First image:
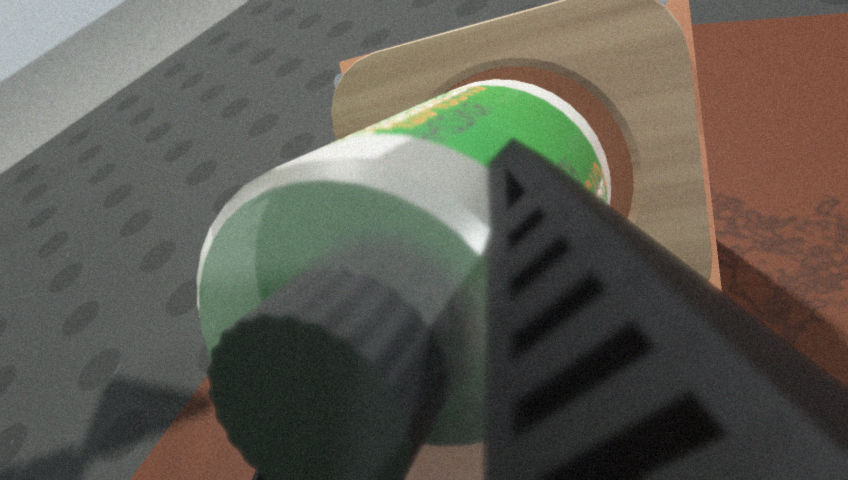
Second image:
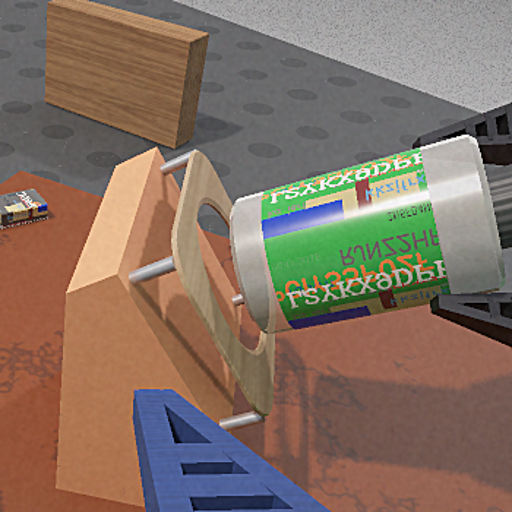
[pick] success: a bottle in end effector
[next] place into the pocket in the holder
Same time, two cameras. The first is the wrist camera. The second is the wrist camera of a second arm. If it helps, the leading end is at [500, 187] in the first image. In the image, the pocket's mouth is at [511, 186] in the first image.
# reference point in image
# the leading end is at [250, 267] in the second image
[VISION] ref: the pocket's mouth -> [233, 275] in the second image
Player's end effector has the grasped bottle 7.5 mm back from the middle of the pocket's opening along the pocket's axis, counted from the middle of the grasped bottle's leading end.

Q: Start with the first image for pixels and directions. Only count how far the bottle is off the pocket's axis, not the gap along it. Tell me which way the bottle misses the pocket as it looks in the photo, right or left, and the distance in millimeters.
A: Left, 1 millimeter

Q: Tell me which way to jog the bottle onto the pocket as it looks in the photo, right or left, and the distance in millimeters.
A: Right, 1 millimeter

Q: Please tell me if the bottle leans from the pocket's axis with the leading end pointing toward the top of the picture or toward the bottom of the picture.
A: Up

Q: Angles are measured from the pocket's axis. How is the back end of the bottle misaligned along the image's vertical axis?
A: Tilted down

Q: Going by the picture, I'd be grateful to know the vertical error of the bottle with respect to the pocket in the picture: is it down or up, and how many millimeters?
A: Up, 1 mm

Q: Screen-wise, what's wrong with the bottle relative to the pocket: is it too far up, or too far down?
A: It's too far up on the screen.

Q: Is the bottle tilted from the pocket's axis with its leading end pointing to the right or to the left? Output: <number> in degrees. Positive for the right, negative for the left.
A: 1

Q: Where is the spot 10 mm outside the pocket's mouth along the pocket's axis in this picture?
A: [502, 193]

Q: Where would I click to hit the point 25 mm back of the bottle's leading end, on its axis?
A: [472, 220]

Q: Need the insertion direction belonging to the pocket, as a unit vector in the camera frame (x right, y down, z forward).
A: [0.35, -0.26, 0.90]

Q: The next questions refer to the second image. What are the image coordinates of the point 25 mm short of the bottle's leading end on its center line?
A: [317, 251]

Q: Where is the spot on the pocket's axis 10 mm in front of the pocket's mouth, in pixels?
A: [257, 266]

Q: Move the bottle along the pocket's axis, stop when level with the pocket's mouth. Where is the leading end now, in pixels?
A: [232, 274]

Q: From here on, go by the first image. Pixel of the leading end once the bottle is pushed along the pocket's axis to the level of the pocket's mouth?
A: [507, 182]
